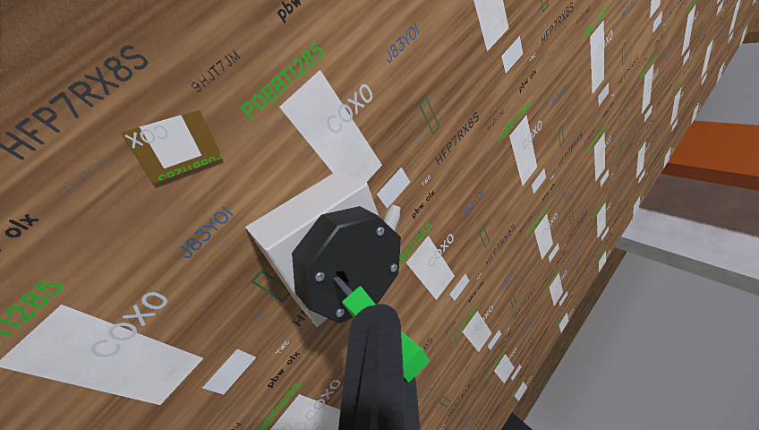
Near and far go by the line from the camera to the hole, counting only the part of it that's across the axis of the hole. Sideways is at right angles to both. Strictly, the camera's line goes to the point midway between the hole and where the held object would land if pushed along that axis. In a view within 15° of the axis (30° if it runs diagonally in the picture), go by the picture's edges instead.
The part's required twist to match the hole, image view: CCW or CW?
CW
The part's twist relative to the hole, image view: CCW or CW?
CCW
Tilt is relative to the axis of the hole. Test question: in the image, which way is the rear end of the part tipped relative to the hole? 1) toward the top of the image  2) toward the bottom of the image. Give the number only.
2
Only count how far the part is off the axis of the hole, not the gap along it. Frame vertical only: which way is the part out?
Toward the bottom
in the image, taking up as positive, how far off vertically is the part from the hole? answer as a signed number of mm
-3 mm
